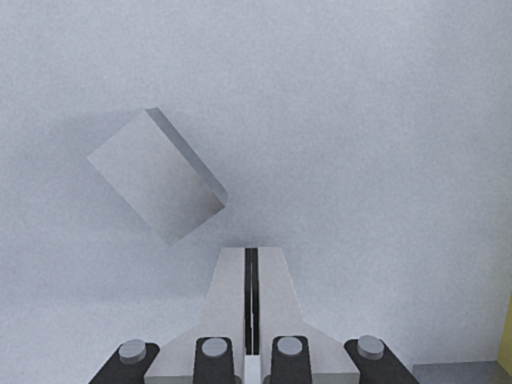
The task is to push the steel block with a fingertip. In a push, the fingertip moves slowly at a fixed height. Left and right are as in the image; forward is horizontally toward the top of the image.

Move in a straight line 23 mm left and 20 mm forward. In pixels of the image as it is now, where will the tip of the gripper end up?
[177, 221]

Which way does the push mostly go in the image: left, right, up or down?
left

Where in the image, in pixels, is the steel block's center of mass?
[163, 177]

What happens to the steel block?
It slides, and turns clockwise by about 30° (seen from above).

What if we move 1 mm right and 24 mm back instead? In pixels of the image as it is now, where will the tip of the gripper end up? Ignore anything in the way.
[254, 336]

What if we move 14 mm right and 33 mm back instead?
[291, 355]
